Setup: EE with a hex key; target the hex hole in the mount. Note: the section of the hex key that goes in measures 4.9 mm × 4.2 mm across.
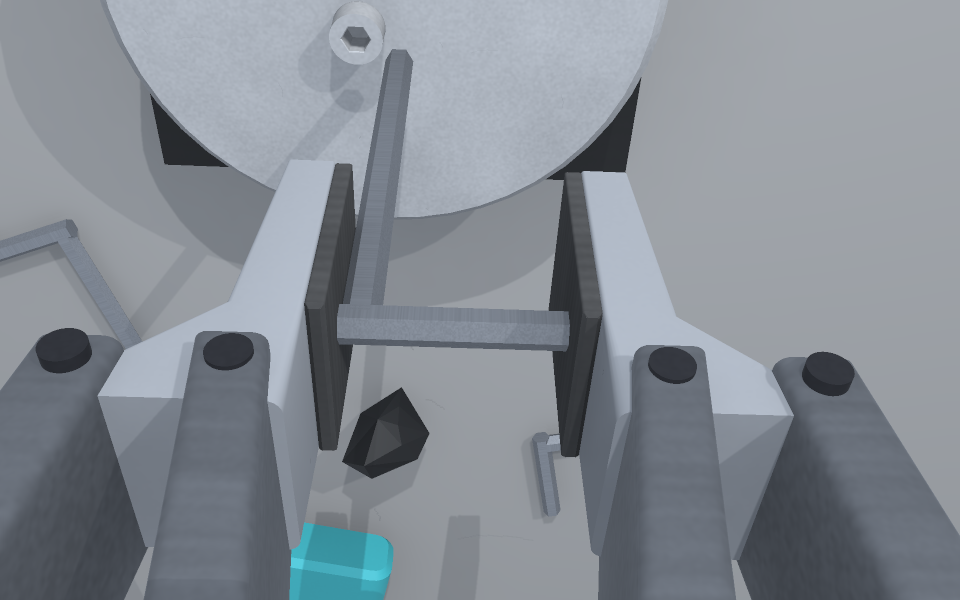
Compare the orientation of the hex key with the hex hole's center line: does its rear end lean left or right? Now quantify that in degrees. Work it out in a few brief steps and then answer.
Tip at (399, 59)
50 mm back along its center line: (374, 225)
If it were straight, that would be at (374, 226)
The difference has a component of 0.2 px left
At about 7.53 px/mm, that's 0.2 / 7.53 = 0.0 mm
Its rear end leans asin(0.0 / 50) = 0° that way
Answer: 0 deg
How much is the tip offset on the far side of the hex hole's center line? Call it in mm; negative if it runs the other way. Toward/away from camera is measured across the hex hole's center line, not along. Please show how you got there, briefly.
Tip at (399, 59), hex hole at (355, 39)
Gap along the axis ≈ 2.1 mm
Pushed straight in, it lands at (400, 54)
Its miss has a component of 4.4 px to the far side
Scale that way ≈ 5.28 px/mm
Offset = 4.4 / 5.28 = 0.8 mm
Answer: +0.8
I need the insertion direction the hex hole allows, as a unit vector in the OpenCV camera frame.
[-0.01, -0.65, 0.76]
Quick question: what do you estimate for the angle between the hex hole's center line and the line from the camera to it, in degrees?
26 deg
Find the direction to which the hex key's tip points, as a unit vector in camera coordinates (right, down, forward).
[-0.01, -0.65, 0.76]
